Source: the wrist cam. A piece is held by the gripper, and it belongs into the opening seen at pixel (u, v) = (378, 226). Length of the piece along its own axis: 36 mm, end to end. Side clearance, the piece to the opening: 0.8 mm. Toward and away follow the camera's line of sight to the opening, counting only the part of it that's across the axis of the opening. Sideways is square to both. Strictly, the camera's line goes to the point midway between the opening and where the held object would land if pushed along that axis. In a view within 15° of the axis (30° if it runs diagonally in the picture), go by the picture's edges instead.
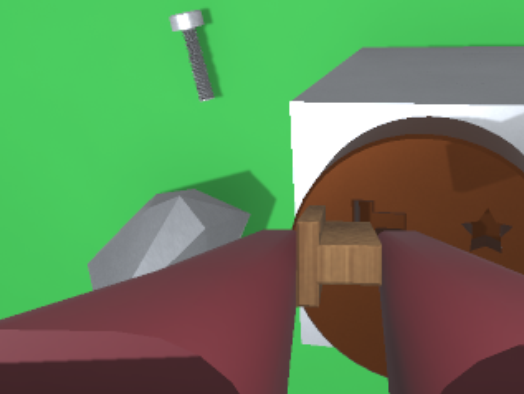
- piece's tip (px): (339, 235)
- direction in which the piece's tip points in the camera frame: [0.03, -0.02, 1.00]
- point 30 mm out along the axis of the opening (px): (358, 279)
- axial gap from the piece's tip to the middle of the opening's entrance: 45.2 mm
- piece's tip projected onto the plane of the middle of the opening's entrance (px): (375, 164)
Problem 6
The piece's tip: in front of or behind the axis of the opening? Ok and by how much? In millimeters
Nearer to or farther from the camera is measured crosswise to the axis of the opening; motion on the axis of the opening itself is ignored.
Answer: in front, 15.3 mm
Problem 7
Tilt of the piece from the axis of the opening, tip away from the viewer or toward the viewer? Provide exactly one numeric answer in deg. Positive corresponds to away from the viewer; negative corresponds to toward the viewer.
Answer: 20
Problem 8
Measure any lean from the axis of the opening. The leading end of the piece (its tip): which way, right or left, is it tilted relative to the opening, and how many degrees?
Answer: Left, 4°
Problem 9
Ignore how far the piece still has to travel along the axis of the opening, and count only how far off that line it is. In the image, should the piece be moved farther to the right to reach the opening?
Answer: Yes
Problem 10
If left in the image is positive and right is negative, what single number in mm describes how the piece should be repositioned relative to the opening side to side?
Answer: -7.1 mm
